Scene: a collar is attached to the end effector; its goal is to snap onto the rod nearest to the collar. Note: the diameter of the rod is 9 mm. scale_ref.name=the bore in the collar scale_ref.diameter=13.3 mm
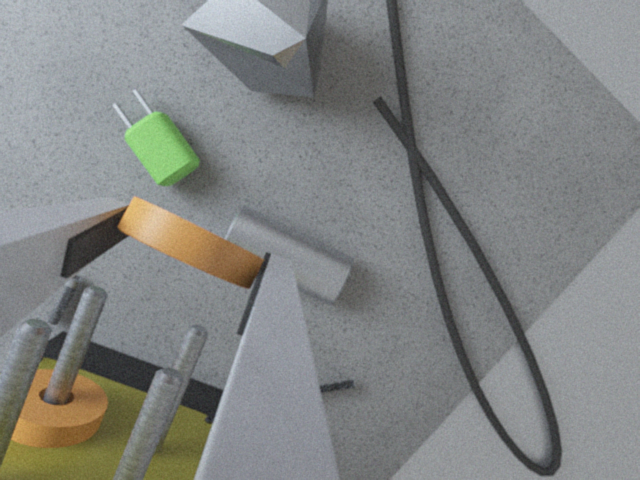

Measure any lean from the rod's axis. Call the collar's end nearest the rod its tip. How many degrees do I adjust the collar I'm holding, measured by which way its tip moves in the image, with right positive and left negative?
5°

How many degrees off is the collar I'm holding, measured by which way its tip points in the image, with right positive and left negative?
-5°

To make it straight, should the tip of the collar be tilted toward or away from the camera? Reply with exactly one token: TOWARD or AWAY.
AWAY

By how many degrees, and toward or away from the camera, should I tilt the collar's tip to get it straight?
11 degrees, away from the camera.

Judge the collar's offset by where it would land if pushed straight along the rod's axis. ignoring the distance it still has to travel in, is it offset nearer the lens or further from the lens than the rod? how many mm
nearer the lens, 9.1 mm

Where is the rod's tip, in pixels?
(171, 372)

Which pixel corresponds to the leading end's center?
(186, 259)

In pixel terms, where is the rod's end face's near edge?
(170, 377)

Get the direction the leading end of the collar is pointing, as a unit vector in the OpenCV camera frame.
[-0.43, 0.90, -0.12]

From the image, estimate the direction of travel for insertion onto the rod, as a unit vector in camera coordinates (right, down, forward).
[-0.39, 0.91, 0.10]

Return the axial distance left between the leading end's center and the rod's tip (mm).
38.3 mm

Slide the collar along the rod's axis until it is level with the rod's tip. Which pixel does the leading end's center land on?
(138, 378)
